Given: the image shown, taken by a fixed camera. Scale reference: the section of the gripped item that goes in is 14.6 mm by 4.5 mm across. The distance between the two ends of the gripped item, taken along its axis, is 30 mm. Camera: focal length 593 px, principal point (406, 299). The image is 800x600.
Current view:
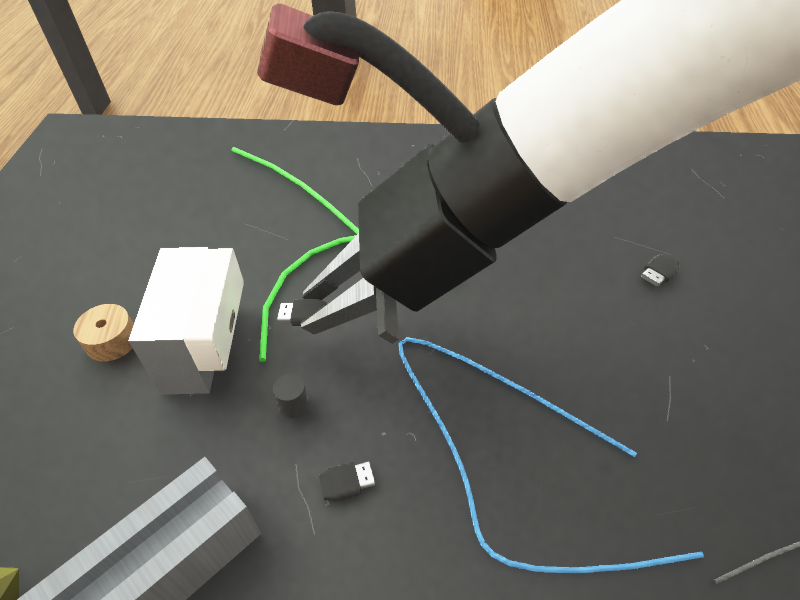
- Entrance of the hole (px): (232, 320)
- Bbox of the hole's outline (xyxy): [229, 310, 234, 331]
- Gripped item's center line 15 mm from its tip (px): (302, 312)
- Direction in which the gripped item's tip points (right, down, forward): [-1.00, 0.02, 0.07]
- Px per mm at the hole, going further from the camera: 0.4
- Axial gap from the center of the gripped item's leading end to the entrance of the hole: 32 mm
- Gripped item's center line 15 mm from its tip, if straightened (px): (302, 311)
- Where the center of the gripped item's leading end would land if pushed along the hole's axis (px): (231, 314)
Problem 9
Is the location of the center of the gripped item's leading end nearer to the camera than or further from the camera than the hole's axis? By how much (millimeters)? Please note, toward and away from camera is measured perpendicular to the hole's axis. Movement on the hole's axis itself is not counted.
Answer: Hard to tell from this view: somewhere between 8 mm nearer and 2 mm further. I'd look again from closer, or from another side.
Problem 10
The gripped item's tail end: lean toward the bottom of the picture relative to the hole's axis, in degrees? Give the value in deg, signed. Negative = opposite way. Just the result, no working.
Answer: 1
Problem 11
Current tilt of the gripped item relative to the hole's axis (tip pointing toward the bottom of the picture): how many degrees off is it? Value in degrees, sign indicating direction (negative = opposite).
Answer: -1
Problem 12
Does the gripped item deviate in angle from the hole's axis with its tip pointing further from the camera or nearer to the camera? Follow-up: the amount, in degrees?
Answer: Further, 4°
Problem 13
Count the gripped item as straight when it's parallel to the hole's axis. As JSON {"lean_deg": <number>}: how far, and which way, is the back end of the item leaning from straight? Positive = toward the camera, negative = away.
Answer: {"lean_deg": 4}
